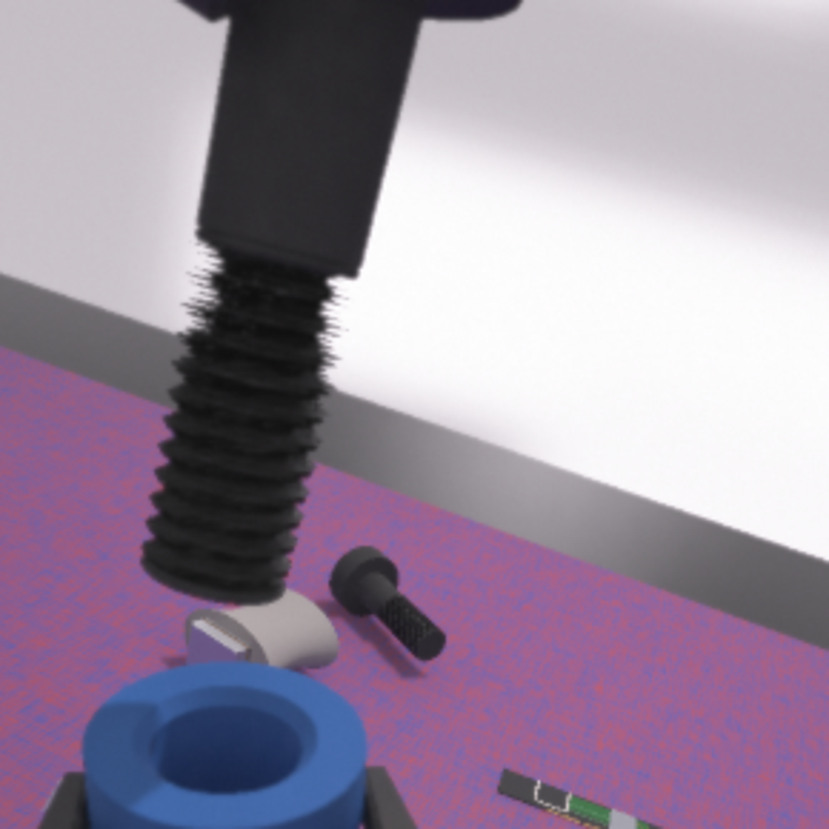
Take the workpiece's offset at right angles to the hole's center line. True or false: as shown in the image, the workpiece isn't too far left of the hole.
False

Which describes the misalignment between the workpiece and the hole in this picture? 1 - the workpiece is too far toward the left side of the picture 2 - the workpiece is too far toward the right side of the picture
1

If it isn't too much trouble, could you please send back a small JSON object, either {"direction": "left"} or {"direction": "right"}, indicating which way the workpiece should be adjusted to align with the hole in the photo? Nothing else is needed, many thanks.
{"direction": "right"}

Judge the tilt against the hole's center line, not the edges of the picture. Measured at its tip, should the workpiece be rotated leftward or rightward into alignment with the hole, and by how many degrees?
Rightward, 13°

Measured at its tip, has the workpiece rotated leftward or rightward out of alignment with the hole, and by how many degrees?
Leftward, 13°

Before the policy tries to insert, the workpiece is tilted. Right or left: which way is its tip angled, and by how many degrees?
Left, 13 degrees

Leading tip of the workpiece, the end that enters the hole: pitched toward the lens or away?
Toward the lens

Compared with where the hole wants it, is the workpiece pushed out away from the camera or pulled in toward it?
Pushed out

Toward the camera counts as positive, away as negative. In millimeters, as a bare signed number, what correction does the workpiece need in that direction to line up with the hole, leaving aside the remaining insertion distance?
11.9

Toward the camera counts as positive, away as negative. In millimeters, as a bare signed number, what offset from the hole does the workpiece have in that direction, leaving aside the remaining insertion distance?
-11.9
